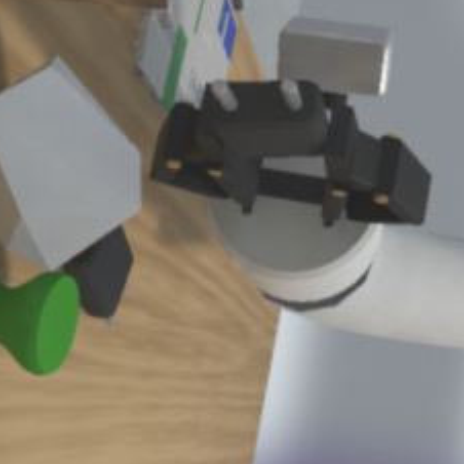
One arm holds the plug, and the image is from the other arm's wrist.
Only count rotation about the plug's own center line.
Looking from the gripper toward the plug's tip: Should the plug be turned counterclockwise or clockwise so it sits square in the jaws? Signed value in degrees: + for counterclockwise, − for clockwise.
+10

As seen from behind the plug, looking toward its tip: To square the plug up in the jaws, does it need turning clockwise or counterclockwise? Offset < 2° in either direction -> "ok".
Counterclockwise
